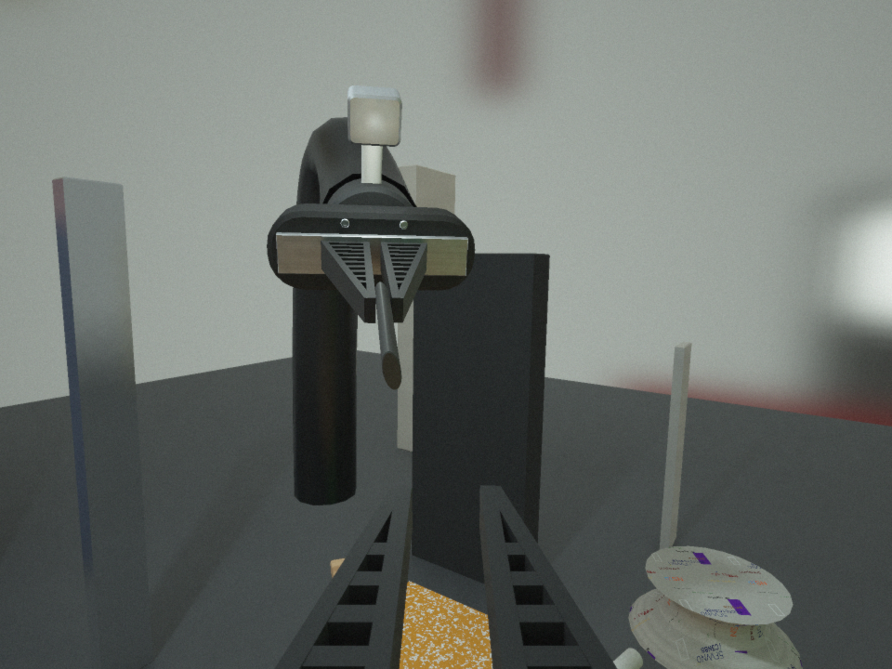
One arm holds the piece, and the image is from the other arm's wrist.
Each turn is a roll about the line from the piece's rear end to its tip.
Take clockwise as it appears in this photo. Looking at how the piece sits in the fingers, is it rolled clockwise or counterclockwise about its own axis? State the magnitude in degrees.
Counterclockwise, 11 degrees
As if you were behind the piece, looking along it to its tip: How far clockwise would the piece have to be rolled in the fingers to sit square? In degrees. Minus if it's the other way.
-11
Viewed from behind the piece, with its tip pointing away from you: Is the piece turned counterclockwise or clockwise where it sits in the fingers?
Clockwise
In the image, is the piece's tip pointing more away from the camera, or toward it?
Toward
